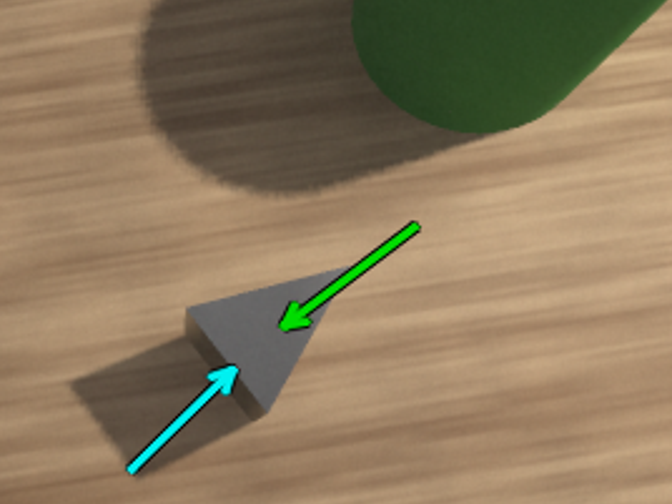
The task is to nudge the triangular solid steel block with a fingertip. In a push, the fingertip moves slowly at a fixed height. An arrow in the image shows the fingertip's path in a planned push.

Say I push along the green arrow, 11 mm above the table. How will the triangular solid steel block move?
It slides along with almost no turn.
